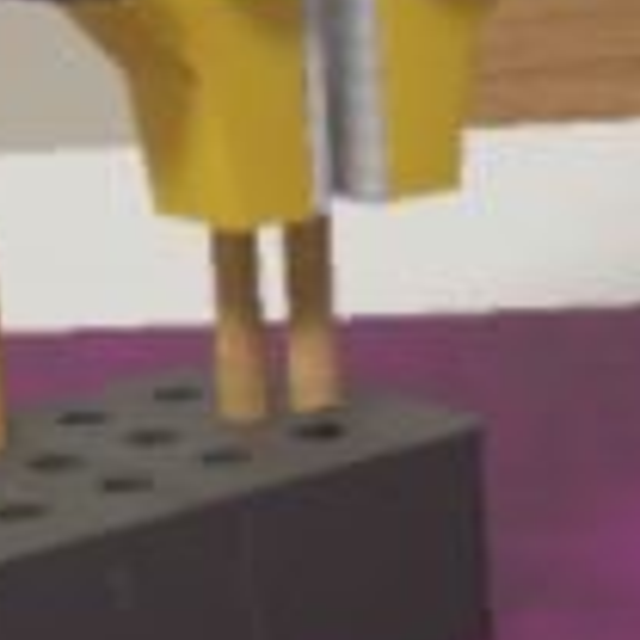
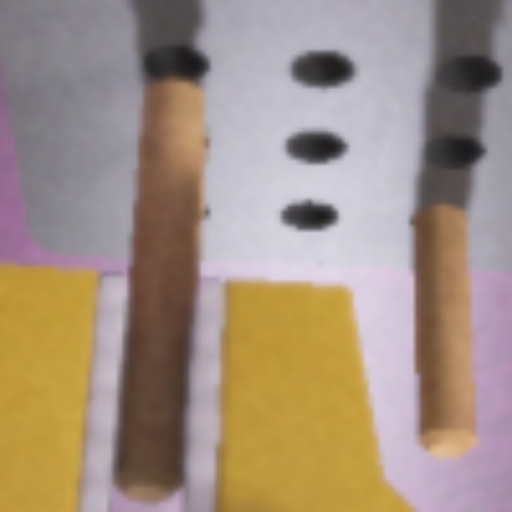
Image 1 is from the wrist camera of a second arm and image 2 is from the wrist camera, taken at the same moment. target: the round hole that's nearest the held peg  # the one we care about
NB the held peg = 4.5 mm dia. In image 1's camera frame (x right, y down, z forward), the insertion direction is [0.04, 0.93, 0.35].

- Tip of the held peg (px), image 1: (317, 410)
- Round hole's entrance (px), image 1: (320, 432)
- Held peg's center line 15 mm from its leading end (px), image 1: (306, 242)
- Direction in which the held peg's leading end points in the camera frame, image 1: [0.04, 0.94, 0.35]
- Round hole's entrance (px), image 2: (176, 64)
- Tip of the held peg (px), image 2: (174, 88)
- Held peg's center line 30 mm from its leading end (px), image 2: (147, 493)
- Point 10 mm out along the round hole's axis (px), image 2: (168, 183)
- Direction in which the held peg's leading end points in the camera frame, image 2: [0.03, -0.79, 0.61]
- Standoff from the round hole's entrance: 2.0 mm
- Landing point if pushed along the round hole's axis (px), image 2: (176, 65)
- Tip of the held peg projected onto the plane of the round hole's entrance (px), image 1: (319, 432)
